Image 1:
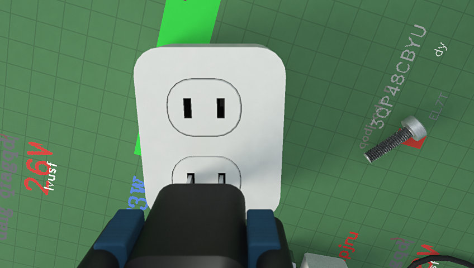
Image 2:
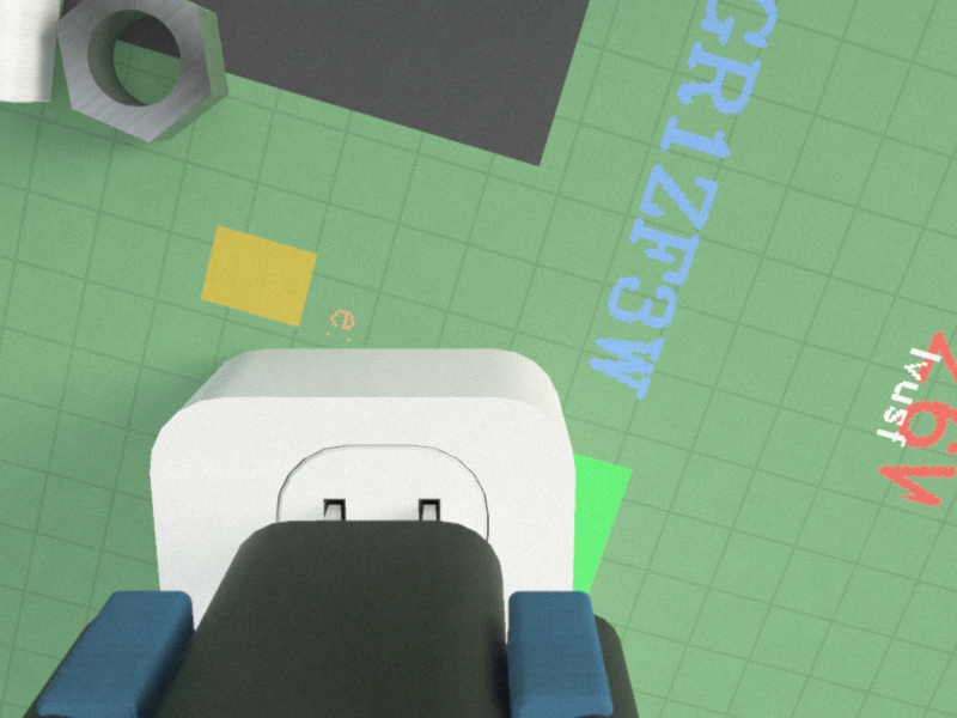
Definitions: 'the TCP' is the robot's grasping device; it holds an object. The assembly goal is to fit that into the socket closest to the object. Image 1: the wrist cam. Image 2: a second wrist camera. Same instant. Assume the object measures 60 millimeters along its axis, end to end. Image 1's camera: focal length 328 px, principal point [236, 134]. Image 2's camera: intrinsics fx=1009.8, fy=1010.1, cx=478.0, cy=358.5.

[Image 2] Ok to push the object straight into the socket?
Yes. It's lined up and straight, so push it straight in.
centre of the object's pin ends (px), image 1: [206, 181]
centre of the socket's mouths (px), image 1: [206, 181]
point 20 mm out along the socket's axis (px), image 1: [201, 207]
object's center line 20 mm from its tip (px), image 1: [201, 207]
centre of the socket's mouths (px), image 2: [382, 525]
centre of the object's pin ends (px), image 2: [383, 525]
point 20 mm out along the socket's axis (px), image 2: [366, 597]
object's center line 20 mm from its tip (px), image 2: [367, 597]
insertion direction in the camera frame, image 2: [0.00, -0.25, 0.97]
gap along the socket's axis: 0 mm
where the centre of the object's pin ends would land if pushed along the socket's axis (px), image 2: [383, 525]
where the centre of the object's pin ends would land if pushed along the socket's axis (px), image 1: [206, 181]
